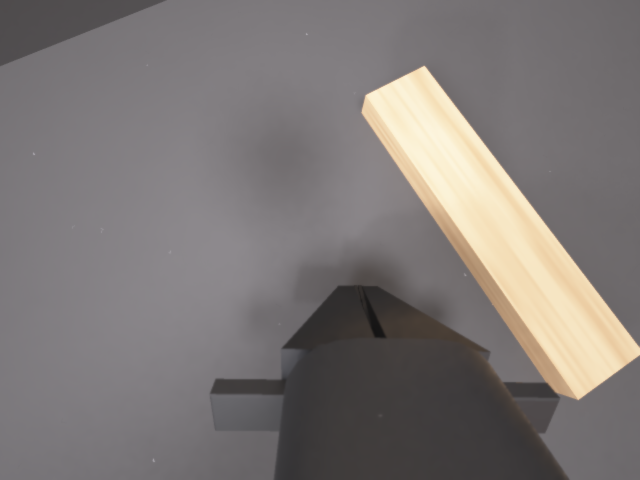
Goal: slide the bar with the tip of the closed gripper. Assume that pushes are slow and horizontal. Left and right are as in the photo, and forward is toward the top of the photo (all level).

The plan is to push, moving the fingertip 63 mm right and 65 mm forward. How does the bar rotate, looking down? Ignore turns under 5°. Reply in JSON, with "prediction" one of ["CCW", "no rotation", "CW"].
{"prediction": "CW"}
